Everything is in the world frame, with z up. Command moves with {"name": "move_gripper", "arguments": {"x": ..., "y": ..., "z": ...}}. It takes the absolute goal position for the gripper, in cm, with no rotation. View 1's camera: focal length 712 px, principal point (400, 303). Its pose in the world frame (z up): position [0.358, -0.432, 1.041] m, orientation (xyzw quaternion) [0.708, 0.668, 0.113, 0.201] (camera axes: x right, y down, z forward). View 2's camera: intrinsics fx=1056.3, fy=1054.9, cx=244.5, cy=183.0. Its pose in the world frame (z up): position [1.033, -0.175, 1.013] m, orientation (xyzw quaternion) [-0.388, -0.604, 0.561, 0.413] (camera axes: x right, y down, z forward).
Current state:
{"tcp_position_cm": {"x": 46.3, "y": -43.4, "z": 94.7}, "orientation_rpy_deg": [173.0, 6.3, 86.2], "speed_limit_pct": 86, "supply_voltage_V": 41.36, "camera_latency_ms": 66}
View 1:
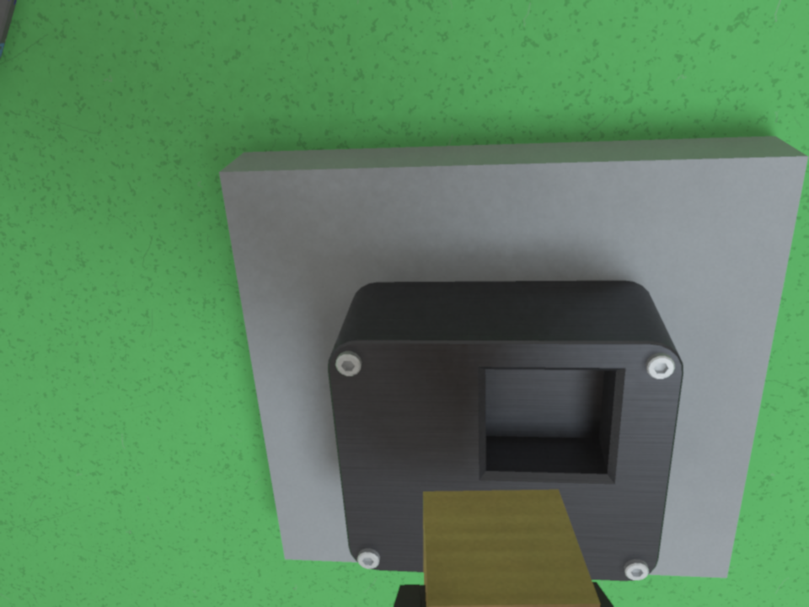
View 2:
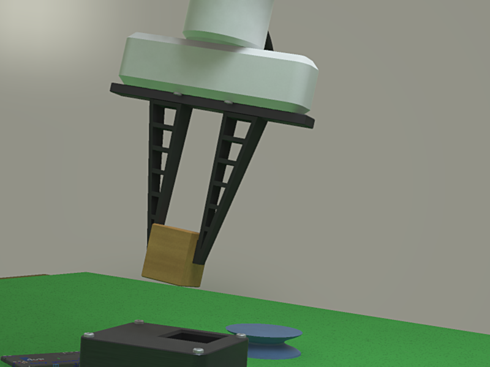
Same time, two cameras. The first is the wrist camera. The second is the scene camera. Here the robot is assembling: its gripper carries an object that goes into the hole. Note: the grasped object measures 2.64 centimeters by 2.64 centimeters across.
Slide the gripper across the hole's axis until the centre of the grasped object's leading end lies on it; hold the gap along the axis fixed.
{"name": "move_gripper", "arguments": {"x": 45.7, "y": -42.0, "z": 94.7}}
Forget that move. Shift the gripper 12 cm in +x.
{"name": "move_gripper", "arguments": {"x": 58.3, "y": -43.4, "z": 94.7}}
